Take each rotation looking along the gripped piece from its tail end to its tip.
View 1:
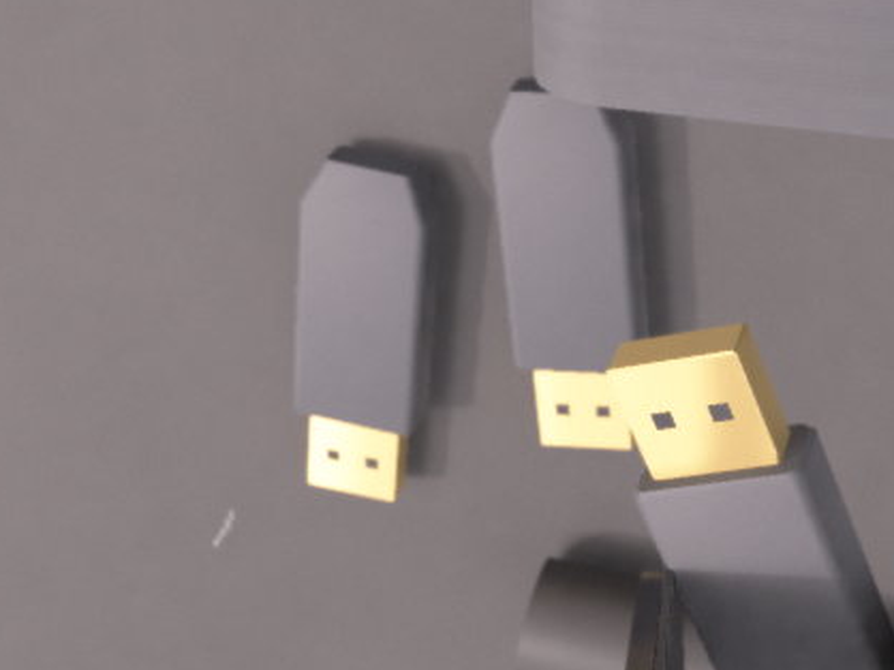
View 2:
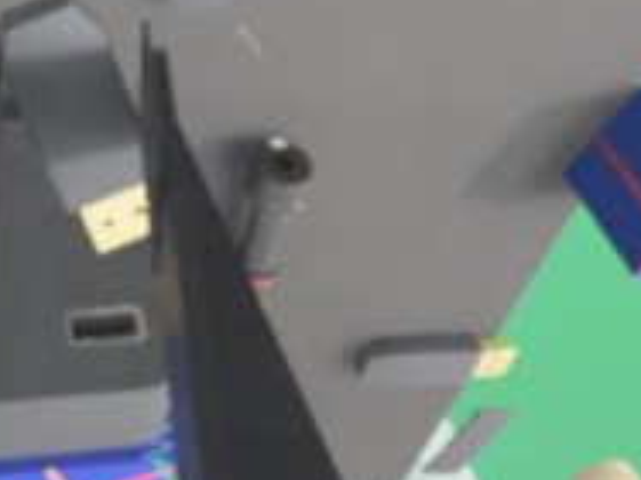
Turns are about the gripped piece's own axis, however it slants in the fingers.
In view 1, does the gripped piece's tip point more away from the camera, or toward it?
toward
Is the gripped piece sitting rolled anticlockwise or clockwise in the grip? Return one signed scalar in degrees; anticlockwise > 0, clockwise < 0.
12
